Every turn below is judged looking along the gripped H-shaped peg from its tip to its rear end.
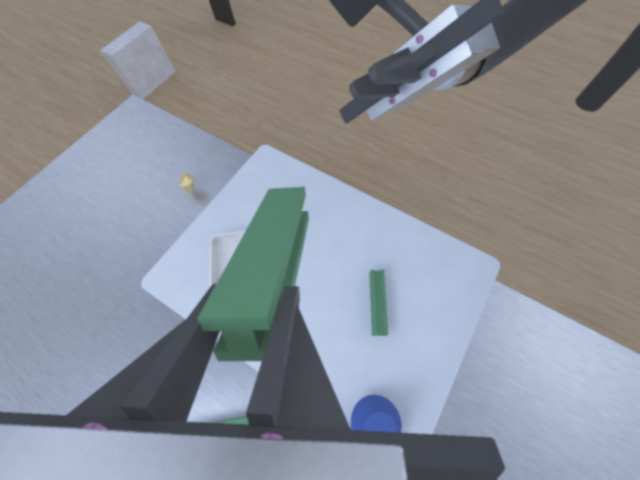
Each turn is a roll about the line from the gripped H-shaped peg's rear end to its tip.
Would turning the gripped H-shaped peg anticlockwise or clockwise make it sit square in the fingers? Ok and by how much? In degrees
Anticlockwise, 5°
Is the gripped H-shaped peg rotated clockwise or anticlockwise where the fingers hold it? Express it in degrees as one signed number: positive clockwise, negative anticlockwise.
5
